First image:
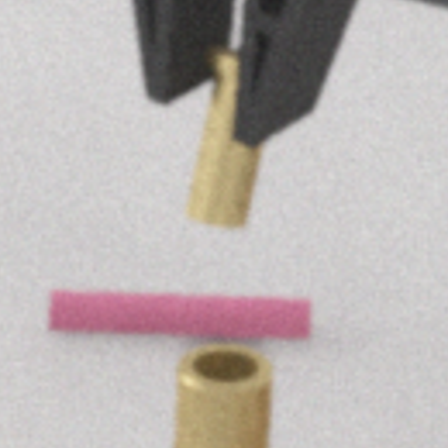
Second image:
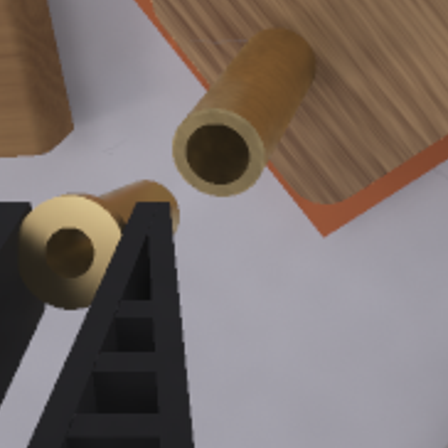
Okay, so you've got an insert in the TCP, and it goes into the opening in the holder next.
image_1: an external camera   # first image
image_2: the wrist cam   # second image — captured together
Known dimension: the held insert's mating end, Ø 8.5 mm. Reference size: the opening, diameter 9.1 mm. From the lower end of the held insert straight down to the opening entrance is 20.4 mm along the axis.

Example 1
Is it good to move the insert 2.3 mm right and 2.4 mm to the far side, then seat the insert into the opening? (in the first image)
No. That move goes the wrong way. Tilt the insert's rear end 9° left and 14° to the near side, pivoting on its tip. Shift the insert 2.3 mm right and 2.4 mm to the near side. Then slide it straight in.
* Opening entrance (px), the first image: x=225, y=366
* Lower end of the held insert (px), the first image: x=215, y=220
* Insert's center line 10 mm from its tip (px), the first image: x=231, y=147
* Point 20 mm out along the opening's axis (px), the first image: x=232, y=231
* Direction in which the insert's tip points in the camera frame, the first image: [-0.21, 0.97, 0.10]
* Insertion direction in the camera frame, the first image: [-0.05, 0.94, 0.34]
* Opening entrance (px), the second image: x=217, y=154
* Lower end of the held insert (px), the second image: x=145, y=215
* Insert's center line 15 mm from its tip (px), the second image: x=98, y=238
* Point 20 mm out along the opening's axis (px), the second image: x=173, y=219
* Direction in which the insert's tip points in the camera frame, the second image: [0.12, 0.00, 0.99]
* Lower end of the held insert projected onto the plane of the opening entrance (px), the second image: x=194, y=149
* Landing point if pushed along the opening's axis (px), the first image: x=208, y=356
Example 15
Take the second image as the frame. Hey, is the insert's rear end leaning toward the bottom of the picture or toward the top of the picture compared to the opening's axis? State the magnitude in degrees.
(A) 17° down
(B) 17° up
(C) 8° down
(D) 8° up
B
